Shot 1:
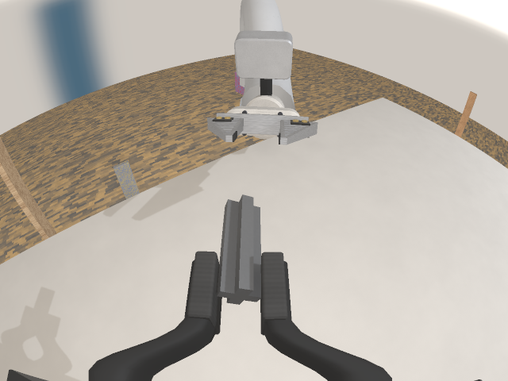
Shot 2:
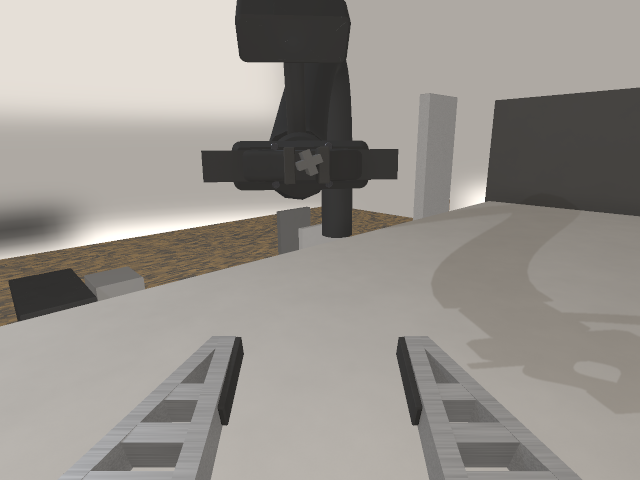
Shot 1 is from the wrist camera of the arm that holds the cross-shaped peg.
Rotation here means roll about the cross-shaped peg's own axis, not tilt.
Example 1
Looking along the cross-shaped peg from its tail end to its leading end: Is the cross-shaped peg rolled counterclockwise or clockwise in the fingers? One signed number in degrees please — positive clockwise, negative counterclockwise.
+20
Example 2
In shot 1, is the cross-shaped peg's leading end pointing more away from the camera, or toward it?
away
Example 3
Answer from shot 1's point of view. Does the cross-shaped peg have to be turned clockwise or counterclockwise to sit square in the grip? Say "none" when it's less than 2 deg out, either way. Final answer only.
counterclockwise
